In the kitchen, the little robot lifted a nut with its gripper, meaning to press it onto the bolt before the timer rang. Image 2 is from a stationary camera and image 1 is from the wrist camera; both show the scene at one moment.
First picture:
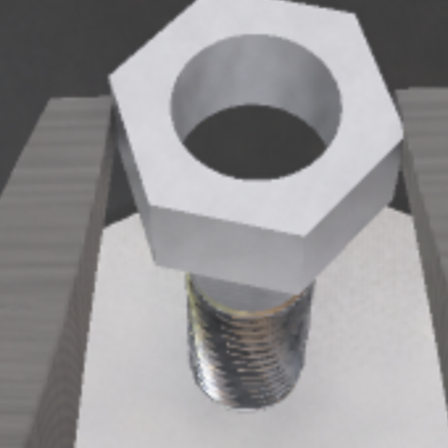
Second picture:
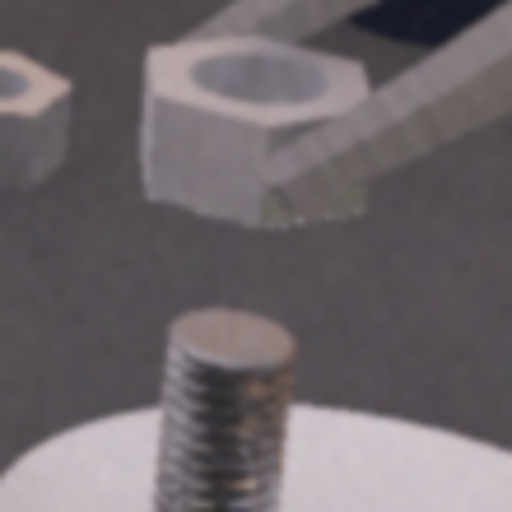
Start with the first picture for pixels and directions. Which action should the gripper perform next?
It's lined up and straight, so guide it straight on.
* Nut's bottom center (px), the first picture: (253, 172)
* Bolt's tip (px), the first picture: (251, 254)
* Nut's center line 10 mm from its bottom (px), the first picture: (255, 123)
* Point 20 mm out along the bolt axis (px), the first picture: (254, 175)
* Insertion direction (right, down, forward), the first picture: [-0.02, 0.52, 0.85]
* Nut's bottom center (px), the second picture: (250, 181)
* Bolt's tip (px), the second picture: (232, 335)
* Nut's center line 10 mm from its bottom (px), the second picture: (256, 106)
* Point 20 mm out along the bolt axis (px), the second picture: (247, 188)
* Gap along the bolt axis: 21.1 mm
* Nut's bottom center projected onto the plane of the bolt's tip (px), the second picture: (234, 335)
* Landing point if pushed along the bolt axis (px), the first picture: (250, 256)
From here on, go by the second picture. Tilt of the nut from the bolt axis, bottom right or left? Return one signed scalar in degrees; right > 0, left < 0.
1
